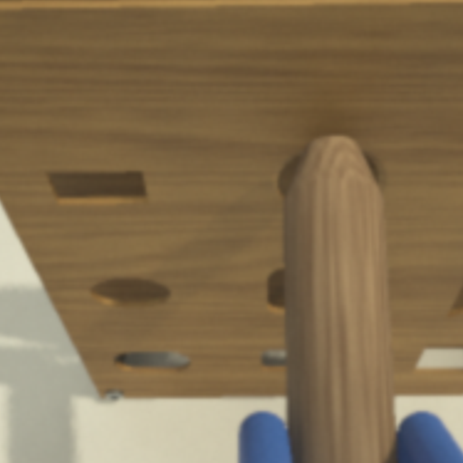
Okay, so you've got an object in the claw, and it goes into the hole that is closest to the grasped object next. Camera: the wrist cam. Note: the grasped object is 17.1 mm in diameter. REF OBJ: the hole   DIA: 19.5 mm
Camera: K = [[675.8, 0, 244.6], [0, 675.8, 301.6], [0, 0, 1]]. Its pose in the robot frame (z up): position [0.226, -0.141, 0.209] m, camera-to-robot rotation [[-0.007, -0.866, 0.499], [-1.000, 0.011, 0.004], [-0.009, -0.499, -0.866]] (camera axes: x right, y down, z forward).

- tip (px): (331, 148)
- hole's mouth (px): (327, 185)
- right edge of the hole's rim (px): (379, 179)
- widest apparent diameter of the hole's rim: 103 px
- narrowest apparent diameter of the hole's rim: 65 px
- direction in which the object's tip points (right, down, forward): [0.00, -0.97, 0.25]
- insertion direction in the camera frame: [-0.01, -0.87, 0.50]
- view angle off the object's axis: 63 degrees
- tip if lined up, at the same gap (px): (328, 191)
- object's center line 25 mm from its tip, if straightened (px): (342, 268)
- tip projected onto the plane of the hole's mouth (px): (330, 142)

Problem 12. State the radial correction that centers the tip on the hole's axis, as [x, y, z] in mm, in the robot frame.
[0.0, -0.7, -11.6]

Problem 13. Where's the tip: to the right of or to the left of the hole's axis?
right

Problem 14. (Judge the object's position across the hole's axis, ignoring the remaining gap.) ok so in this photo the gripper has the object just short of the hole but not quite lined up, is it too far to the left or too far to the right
too far to the right

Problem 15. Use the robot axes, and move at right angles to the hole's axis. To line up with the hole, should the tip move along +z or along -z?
-z

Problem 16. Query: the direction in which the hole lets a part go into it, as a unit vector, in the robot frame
[1.00, 0.00, 0.00]

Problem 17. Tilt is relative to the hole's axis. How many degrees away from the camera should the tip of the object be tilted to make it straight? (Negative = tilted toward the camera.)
15°

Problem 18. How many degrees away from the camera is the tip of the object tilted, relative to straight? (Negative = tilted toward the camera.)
-15°

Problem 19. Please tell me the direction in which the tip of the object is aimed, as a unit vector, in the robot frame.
[0.96, -0.01, 0.27]

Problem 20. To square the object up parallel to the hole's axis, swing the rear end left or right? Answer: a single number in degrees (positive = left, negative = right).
-3

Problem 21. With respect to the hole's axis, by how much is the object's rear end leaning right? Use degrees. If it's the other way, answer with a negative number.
-3

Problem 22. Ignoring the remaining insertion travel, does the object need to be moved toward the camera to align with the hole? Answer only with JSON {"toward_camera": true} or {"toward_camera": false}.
{"toward_camera": false}

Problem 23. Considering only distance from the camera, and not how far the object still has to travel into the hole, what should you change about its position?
Move it farther from the camera
